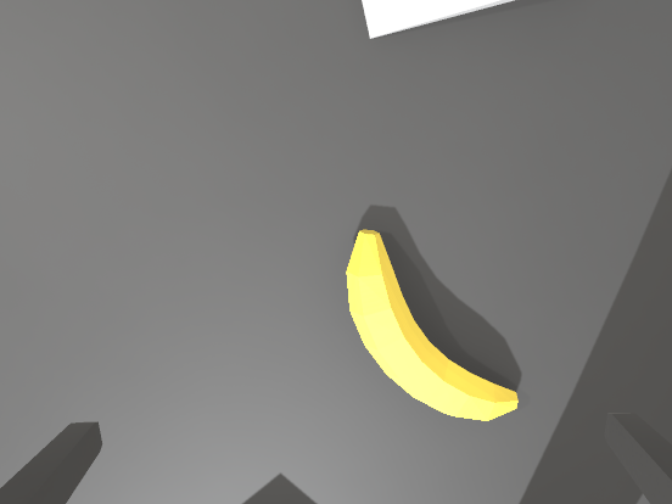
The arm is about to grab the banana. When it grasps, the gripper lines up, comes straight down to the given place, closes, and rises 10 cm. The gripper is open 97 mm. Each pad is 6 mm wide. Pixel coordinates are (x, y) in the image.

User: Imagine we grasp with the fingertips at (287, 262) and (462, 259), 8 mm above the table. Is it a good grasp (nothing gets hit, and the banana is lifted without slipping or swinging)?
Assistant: Yes.
